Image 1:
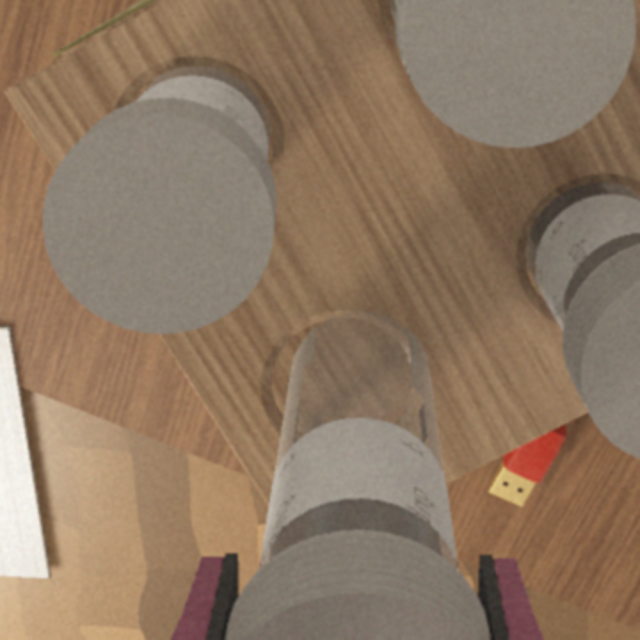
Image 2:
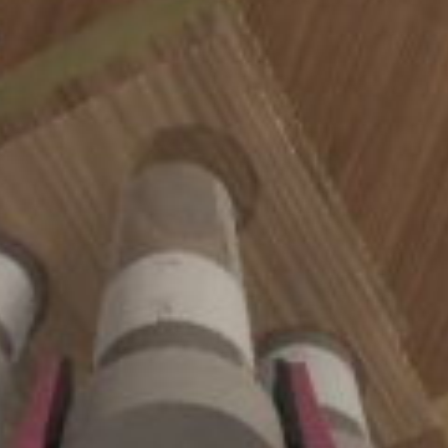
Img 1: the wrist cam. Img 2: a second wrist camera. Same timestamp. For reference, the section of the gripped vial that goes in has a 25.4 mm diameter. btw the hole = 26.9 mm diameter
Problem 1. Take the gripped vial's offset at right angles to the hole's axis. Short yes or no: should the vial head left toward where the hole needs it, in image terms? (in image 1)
Yes
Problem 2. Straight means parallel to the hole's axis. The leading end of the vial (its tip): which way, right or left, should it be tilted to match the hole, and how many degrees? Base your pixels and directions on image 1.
Left, 3°
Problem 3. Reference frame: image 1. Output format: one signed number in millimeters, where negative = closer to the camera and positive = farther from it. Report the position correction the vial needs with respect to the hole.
4.0
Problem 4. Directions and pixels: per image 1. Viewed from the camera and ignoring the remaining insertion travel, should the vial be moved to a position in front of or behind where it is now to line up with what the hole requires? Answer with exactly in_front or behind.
behind
